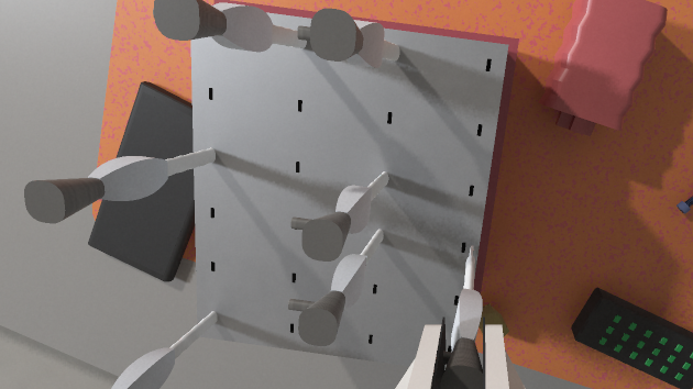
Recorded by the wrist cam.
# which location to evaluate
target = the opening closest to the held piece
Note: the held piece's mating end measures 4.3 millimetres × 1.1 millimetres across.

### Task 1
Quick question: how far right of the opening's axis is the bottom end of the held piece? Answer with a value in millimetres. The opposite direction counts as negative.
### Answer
3.5

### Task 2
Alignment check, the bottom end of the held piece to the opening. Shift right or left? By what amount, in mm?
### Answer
Left, 3.5 mm

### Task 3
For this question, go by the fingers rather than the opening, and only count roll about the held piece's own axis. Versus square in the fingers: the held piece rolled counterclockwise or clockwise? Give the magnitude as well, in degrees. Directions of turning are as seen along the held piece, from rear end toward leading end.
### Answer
Hard to tell from this view: somewhere between 36° clockwise and 7° clockwise. A closer look or another angle would help.

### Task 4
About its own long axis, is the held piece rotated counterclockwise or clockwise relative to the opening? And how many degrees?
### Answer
Hard to tell from this view: somewhere between 9° clockwise and 19° counterclockwise. A closer look or another angle would help.

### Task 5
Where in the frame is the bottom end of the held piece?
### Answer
(471, 249)

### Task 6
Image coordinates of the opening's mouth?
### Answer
(463, 247)

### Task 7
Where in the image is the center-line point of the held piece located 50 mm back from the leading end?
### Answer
(467, 306)

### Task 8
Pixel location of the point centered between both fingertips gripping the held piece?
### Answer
(464, 336)

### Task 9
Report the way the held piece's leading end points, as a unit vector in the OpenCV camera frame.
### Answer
[0.04, -0.25, 0.97]

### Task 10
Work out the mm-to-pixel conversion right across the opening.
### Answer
2.3

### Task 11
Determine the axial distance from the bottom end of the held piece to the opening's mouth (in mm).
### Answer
2.0 mm

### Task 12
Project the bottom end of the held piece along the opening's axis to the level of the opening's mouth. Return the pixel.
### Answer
(471, 248)

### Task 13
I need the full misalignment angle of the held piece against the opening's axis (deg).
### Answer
1°
